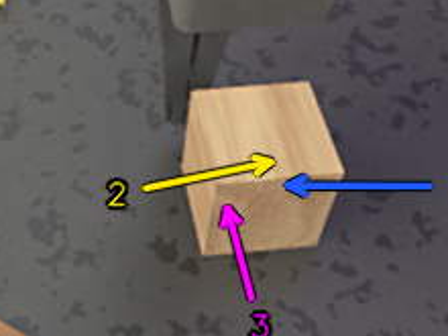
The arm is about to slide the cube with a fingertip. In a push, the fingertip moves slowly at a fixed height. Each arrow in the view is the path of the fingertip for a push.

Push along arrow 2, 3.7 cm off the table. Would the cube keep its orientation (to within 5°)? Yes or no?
No
